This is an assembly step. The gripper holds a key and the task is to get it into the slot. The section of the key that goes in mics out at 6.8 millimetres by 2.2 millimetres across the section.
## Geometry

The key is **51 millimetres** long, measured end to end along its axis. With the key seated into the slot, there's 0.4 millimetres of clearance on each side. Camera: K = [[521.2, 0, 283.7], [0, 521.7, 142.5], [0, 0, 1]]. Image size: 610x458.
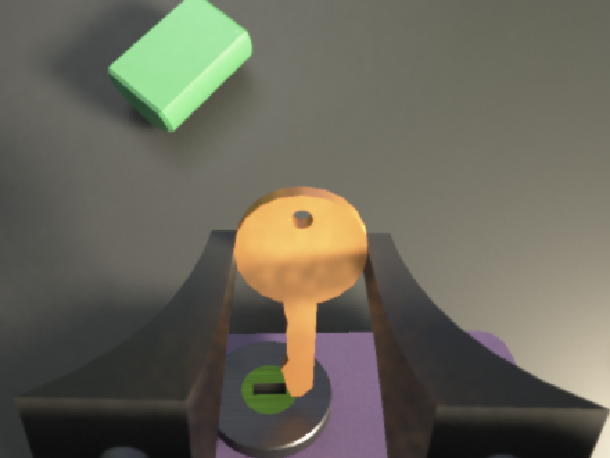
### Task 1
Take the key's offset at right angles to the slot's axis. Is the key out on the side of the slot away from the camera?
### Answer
No
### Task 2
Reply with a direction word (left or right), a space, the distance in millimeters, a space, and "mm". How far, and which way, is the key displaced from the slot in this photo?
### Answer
right 6.0 mm
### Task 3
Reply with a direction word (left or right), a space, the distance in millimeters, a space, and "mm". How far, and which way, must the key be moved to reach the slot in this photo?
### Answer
left 6.0 mm
